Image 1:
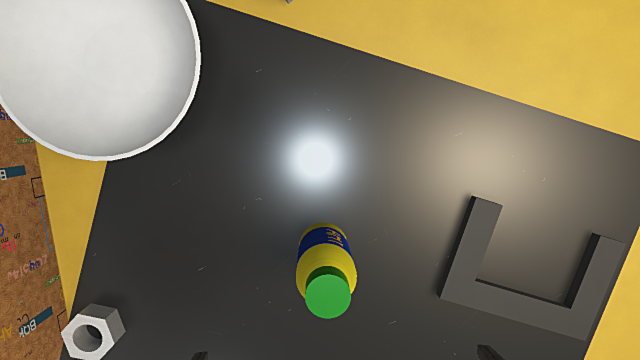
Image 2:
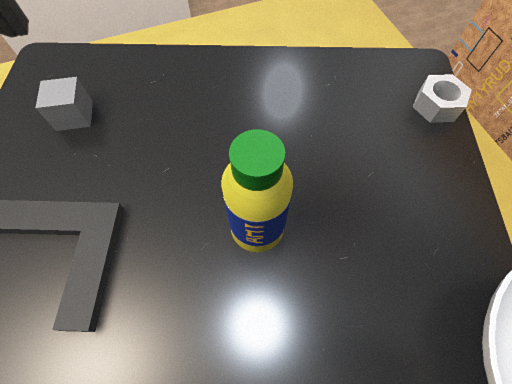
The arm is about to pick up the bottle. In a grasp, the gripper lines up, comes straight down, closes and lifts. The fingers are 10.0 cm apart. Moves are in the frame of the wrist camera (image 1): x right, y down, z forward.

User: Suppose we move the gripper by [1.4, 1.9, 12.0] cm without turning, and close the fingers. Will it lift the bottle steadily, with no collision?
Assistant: No

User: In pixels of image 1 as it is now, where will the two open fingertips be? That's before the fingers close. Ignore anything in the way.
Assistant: [279, 306] and [428, 303]
